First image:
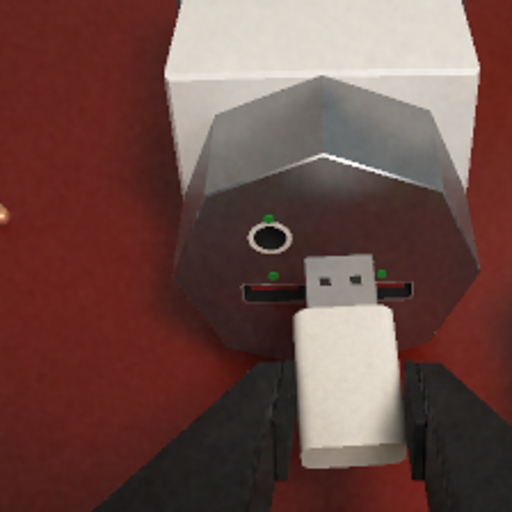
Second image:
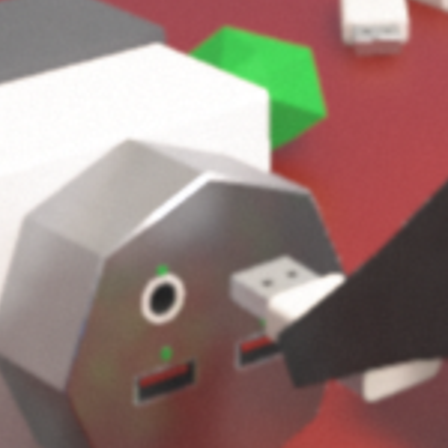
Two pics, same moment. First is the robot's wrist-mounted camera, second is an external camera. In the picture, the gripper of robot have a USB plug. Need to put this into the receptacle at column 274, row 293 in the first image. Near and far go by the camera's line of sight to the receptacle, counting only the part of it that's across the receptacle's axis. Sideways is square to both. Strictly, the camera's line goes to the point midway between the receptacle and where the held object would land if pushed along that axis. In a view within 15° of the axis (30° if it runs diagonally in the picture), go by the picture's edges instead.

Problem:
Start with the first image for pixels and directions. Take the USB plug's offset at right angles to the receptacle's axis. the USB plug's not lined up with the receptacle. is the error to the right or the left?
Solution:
to the right
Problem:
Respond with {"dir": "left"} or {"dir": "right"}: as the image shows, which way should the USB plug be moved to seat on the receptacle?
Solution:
{"dir": "left"}
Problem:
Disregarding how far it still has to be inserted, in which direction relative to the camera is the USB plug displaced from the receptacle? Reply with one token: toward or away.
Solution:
toward
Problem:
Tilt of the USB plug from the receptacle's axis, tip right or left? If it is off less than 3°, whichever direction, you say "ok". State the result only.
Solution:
ok
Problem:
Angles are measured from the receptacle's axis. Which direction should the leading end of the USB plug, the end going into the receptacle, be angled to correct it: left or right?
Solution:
right
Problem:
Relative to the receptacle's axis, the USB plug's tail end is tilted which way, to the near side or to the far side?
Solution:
Far side
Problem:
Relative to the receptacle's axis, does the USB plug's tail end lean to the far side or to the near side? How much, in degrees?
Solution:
Far side, 6°
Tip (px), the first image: [338, 262]
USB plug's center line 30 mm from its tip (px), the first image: [350, 411]
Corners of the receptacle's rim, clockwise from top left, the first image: [243, 285], [304, 284], [305, 300], [245, 301]
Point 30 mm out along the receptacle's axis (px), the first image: [271, 416]
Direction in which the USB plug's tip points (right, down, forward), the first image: [-0.07, -0.75, 0.65]
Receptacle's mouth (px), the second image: [166, 381]
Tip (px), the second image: [258, 277]
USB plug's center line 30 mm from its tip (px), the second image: [371, 348]
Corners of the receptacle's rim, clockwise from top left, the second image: [136, 378], [195, 358], [196, 383], [137, 404]
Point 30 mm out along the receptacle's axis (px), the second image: [269, 440]
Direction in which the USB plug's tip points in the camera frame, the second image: [-0.68, -0.30, 0.67]
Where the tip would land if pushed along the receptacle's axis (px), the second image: [222, 259]
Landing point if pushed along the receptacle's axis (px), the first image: [337, 222]
